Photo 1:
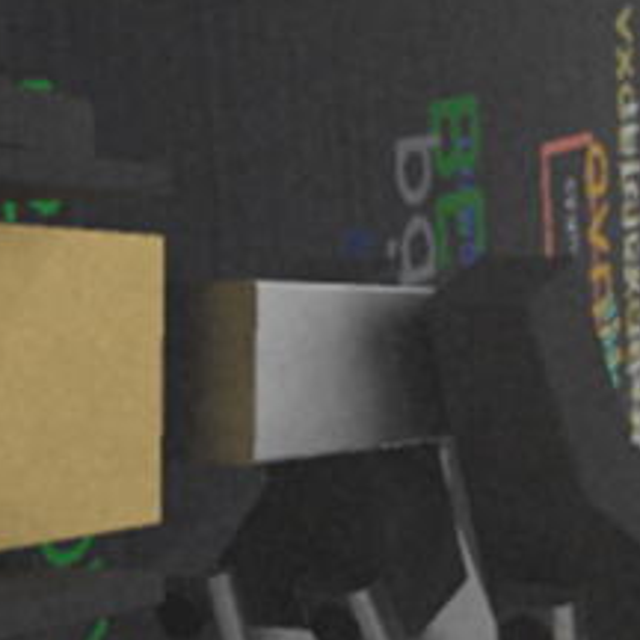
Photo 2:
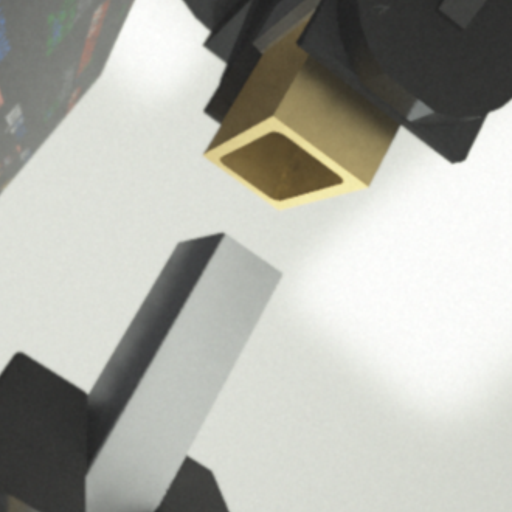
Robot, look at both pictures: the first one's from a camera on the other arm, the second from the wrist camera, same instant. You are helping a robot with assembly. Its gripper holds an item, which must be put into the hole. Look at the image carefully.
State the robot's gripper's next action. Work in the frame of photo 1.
It's lined up and straight, so push it straight in.
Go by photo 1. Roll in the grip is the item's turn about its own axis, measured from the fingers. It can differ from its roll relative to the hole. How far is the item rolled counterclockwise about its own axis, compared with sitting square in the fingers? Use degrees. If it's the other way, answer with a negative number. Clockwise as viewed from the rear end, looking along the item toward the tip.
0
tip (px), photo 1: (208, 372)
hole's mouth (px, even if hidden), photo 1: (77, 377)
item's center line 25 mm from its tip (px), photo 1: (422, 362)
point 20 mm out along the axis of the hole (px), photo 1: (296, 368)
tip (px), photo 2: (226, 257)
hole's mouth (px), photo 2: (276, 169)
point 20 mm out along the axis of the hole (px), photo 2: (182, 334)
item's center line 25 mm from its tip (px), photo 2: (97, 484)
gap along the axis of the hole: 10.9 mm
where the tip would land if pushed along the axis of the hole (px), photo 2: (276, 169)
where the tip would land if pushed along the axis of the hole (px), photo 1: (77, 377)
